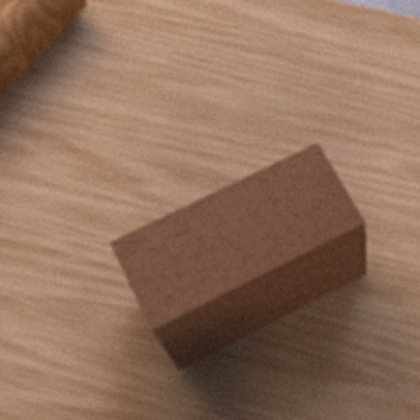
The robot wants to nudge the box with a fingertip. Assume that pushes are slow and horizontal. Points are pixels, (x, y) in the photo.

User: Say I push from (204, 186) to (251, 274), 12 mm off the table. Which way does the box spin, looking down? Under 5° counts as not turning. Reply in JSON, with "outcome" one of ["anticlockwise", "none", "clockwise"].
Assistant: {"outcome": "none"}
